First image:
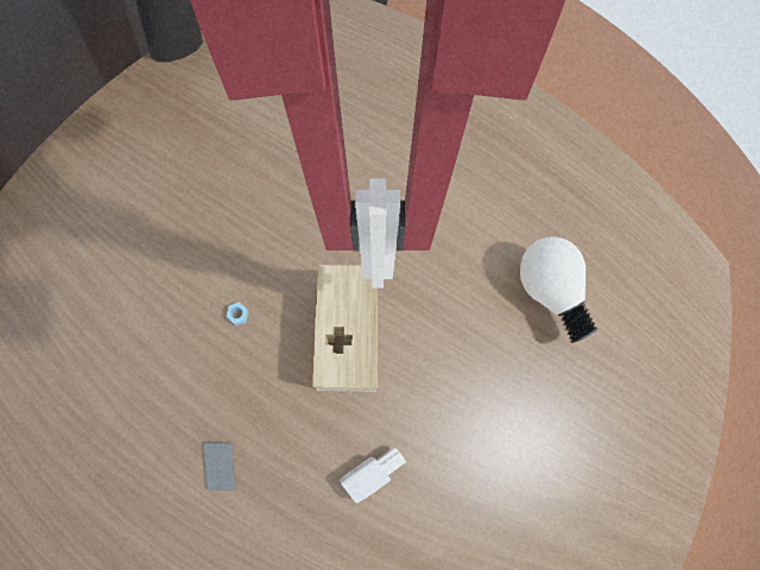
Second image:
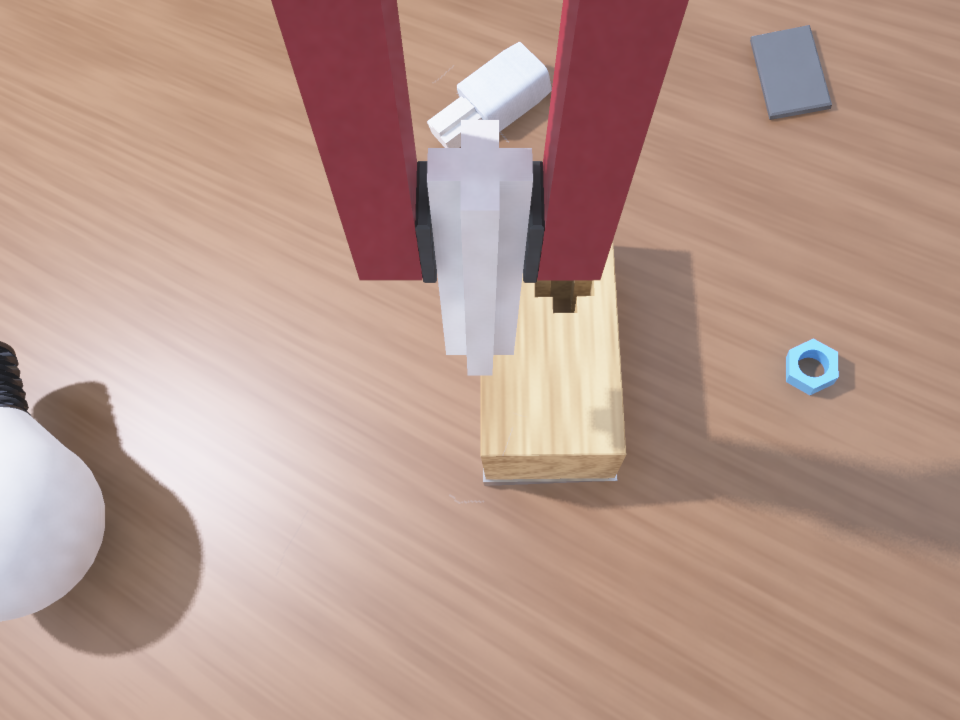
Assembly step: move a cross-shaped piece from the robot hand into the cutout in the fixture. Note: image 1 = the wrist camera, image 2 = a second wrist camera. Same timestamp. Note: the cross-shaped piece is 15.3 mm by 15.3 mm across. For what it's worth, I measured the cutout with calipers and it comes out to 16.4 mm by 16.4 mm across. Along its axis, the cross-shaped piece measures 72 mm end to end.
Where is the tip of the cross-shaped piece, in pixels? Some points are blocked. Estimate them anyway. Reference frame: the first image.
(377, 273)
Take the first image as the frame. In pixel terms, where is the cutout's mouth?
(338, 339)
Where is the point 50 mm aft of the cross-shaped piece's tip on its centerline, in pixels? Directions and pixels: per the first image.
(377, 227)
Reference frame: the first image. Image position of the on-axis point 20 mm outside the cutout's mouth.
(336, 332)
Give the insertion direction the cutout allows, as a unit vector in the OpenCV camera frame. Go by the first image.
[-0.05, 0.34, 0.94]
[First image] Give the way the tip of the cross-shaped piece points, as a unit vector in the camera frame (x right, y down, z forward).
[0.00, 0.34, 0.94]
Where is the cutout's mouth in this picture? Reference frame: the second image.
(564, 285)
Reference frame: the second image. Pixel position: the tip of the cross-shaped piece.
(479, 343)
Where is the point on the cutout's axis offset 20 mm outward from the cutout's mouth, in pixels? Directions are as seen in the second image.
(567, 252)
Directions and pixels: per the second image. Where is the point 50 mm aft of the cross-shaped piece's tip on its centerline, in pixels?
(479, 237)
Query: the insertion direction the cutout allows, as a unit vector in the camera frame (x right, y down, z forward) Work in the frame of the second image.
[0.05, 0.34, 0.94]
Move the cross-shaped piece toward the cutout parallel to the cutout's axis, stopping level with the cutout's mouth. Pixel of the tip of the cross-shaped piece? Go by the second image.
(486, 387)
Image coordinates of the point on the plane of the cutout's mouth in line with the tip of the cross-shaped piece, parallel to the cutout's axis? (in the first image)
(375, 293)
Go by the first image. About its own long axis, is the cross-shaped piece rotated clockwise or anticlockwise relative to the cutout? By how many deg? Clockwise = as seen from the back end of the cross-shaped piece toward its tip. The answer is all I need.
0.0 degrees
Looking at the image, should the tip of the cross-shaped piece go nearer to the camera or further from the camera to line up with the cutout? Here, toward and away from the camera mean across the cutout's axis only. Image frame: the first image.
Nearer
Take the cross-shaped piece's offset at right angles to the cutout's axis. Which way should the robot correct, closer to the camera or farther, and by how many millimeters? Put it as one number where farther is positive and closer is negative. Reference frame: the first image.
-28.2 mm
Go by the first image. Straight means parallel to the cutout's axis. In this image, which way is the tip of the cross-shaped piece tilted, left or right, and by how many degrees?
Right, 2.9 degrees
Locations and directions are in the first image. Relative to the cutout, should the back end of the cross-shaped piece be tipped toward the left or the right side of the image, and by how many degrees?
Toward the right side, 2.9 degrees
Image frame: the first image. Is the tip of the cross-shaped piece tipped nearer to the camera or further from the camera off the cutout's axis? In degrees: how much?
Further, 0.1 degrees
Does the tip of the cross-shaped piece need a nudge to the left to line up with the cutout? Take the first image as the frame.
Yes
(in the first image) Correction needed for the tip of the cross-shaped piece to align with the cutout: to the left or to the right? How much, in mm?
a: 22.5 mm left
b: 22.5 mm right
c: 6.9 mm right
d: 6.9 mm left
a
